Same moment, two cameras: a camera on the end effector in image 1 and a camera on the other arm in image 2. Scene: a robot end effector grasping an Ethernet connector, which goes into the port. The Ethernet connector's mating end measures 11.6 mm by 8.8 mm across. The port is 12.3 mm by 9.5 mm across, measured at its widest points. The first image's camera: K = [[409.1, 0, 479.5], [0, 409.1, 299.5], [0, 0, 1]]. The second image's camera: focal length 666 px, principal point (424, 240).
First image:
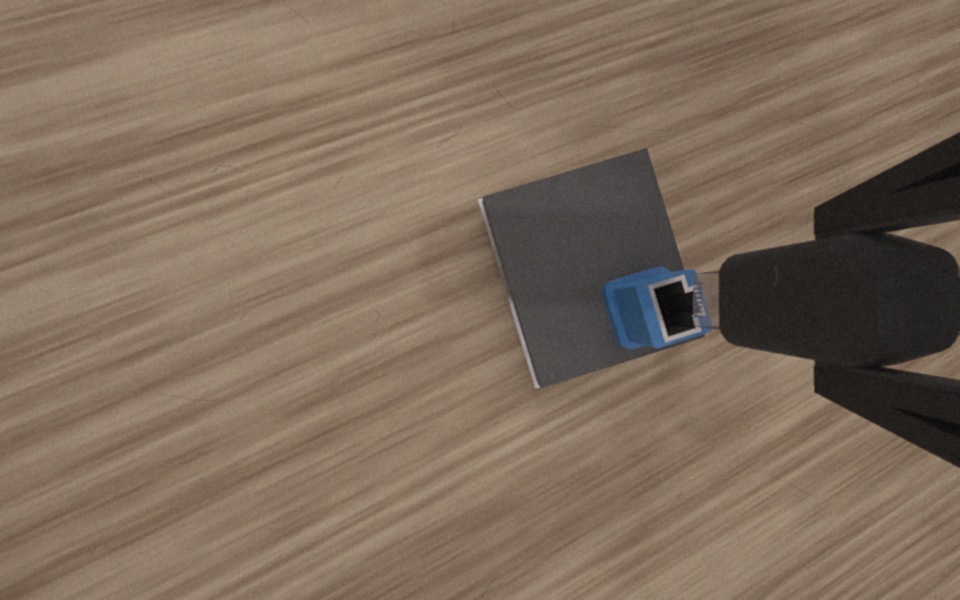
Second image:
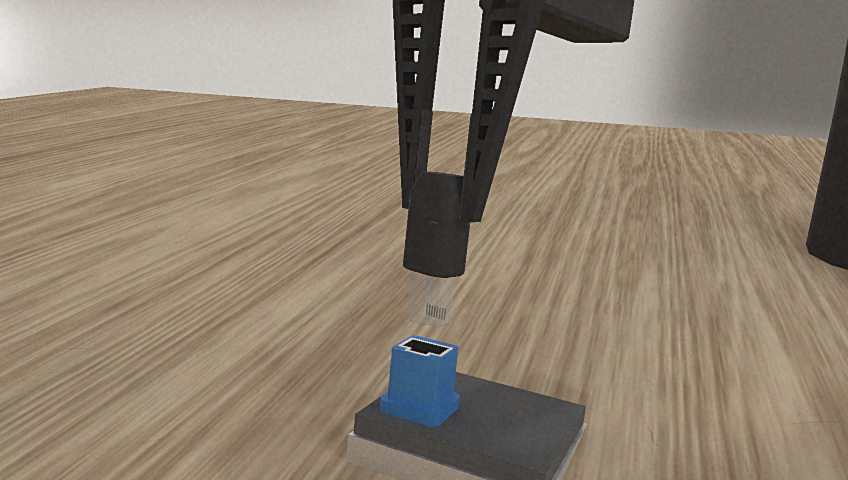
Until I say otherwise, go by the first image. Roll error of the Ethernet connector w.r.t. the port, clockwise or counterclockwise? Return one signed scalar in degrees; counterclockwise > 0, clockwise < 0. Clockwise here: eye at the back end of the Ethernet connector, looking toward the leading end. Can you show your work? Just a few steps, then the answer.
Across its leading end, its midline runs from (707, 273) to (707, 326)
Matched to the port, that would run from (699, 274) to (715, 325)
So it's rolled about 16° clockwise
Answer: -16
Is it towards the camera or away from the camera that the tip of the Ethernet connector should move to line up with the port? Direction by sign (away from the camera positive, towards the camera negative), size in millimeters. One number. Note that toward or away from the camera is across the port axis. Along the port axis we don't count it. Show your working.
The first image: leading end at (707, 299), port at (674, 308)
The second image: leading end at (427, 320), port at (425, 347)
Let g be the gap along the axis, d the offset away from the first image's camera, and s the offset downward in the first image
s ≈ -1.9 mm
In the first image it looks 6.5 mm out along the axis: 0.45 g + 0.89 d + 0.02 s = 6.5
In the second image it looks 7.7 mm out along the axis: 0.94 g - 0.26 d + 0.22 s = 7.7
Solving: g = 9.4 mm, d = 2.6 mm
Answer: -2.6
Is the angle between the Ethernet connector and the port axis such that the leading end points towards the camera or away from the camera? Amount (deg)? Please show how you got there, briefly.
Leading end at (707, 299)
30 mm back along its center line: (821, 299)
If it were straight, that would be at (826, 297)
The difference has a component of 5.5 px towards the camera
At about 6.67 px/mm, that's 5.5 / 6.67 = 0.8 mm
Its back end leans asin(0.8 / 30) = 2° that way, so its leading end points away from the camera
Answer: away, 2 degrees
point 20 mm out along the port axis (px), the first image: (726, 309)
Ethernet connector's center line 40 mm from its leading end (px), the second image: (442, 185)
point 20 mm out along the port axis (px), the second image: (432, 282)
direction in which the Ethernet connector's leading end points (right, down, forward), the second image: [-0.10, 0.98, 0.15]
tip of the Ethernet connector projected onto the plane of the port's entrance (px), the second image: (424, 350)
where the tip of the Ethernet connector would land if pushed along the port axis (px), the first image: (685, 300)
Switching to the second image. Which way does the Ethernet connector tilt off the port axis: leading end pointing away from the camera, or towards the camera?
towards
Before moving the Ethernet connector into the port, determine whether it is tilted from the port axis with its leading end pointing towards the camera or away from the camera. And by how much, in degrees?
towards, 2 degrees
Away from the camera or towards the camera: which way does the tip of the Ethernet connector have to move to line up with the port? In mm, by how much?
away, 3.2 mm
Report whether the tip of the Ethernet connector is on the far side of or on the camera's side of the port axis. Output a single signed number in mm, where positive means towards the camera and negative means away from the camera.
3.2
